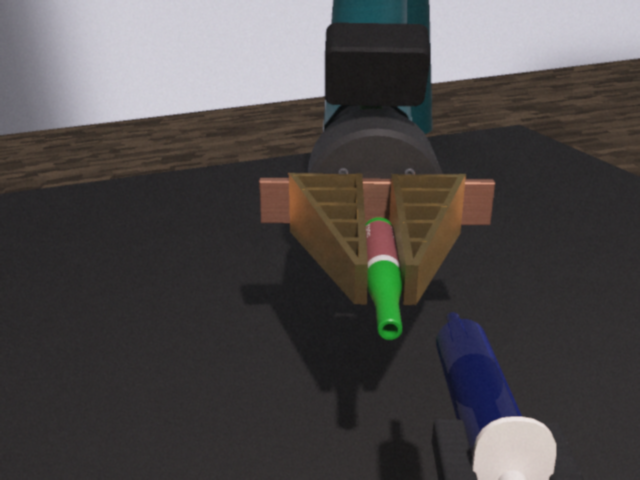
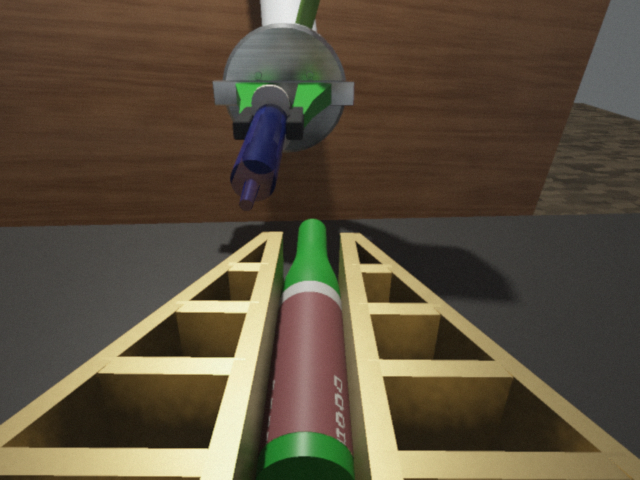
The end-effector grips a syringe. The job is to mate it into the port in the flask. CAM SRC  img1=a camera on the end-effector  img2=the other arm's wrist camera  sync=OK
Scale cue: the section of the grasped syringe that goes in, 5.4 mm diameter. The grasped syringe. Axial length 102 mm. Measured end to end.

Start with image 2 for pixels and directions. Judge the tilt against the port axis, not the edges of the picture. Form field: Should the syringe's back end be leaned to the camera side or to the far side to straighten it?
The back end should be leaned 6° to the far side.

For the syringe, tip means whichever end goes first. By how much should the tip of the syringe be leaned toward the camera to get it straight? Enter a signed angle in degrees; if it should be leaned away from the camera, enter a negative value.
6°

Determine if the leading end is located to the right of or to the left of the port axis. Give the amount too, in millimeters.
left, 22 mm

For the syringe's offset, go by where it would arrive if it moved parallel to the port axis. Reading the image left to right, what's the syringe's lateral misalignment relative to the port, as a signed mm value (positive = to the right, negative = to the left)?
-22 mm

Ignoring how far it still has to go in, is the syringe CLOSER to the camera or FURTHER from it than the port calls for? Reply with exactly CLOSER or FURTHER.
CLOSER

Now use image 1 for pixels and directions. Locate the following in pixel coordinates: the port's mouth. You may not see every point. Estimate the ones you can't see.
(390, 330)

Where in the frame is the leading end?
(452, 317)

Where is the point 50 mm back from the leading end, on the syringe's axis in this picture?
(480, 395)

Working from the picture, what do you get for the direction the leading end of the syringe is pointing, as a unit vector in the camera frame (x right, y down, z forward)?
[0.03, -0.32, 0.95]

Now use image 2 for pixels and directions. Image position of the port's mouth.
(312, 231)

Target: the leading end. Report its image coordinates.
(246, 205)

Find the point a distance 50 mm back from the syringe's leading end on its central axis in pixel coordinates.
(263, 147)

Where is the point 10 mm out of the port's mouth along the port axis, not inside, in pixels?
(312, 218)

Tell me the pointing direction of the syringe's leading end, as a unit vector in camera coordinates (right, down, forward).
[0.00, 0.55, -0.84]

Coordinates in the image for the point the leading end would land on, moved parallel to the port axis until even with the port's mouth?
(244, 208)

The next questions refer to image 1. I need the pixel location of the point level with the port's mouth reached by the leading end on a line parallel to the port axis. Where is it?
(451, 313)
